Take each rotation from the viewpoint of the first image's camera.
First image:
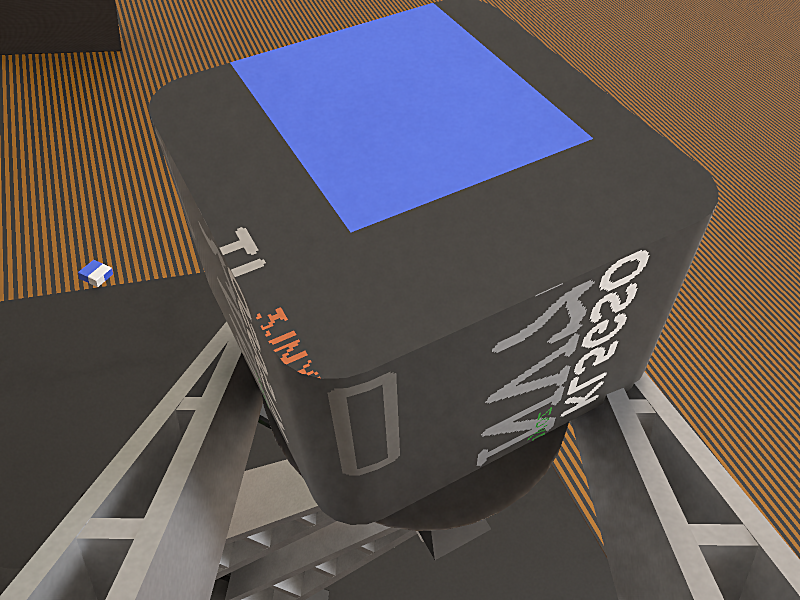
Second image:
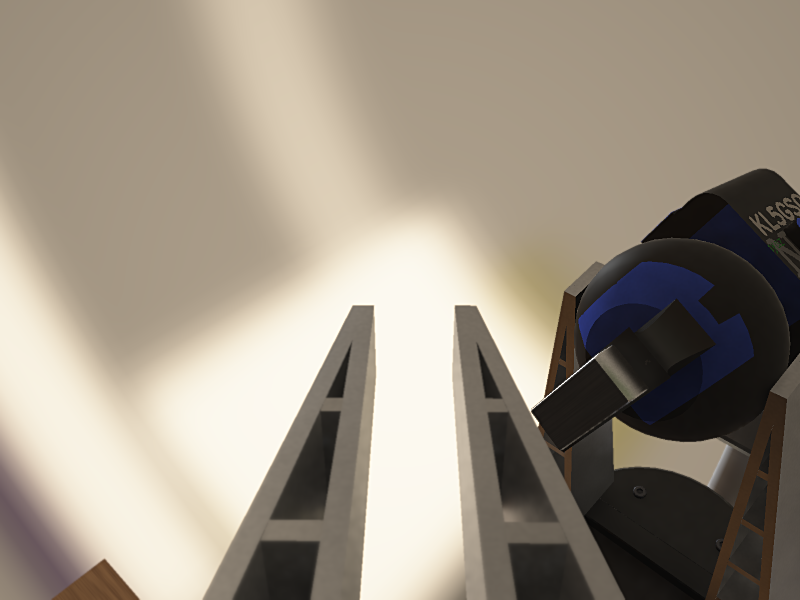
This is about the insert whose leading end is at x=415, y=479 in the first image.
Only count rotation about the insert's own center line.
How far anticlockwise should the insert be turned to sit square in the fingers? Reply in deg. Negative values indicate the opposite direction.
-29
